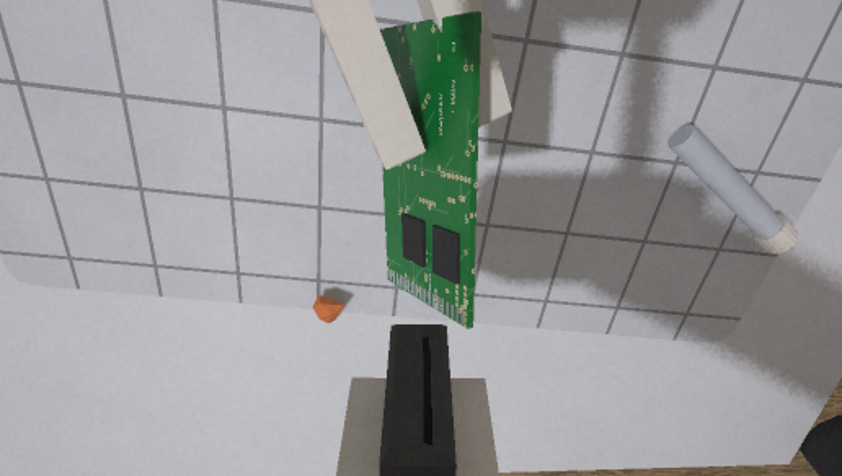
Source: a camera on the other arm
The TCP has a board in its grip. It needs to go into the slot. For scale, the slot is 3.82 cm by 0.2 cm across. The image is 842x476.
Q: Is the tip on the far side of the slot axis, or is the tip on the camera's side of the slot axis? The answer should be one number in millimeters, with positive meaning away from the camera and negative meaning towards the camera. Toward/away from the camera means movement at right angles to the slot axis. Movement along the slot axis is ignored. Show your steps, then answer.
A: Tip at (425, 301), slot at (427, 382)
Gap along the axis ≈ 13.8 mm
Pushed straight in, it lands at (425, 345)
Its miss has a component of 37.5 px away from the camera
Scale that way ≈ 2.51 px/mm
Offset = 37.5 / 2.51 = 14.9 mm
Answer: +14.9
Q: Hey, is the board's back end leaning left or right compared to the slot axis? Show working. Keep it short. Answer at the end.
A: Tip at (425, 301)
50 mm back along its center line: (422, 86)
If it were straight, that would be at (429, 90)
The difference has a component of 7.4 px left
At about 4.86 px/mm, that's 7.4 / 4.86 = 1.5 mm
Its back end leans asin(1.5 / 50) = 2° that way, so its tip points right
Answer: left
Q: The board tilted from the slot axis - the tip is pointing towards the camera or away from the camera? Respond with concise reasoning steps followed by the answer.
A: If it were straight, the board would be seen about 57° from end-on
It's seen about 67° from end-on
Its back end leans 67 - 57 = 10° away from the camera, so its tip points towards the camera
Answer: towards
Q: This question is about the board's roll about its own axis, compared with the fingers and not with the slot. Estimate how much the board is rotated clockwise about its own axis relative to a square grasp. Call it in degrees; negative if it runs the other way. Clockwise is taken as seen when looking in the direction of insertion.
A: -21
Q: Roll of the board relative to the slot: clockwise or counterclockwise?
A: counterclockwise
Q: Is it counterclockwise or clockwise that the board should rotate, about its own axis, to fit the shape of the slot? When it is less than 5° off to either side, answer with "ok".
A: clockwise
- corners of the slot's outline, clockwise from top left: (423, 335), (430, 335), (432, 443), (423, 442)
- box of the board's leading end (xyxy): [387, 279, 473, 329]
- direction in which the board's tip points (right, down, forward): [0.02, 0.91, 0.41]
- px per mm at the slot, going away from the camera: 2.8
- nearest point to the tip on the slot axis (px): (428, 337)
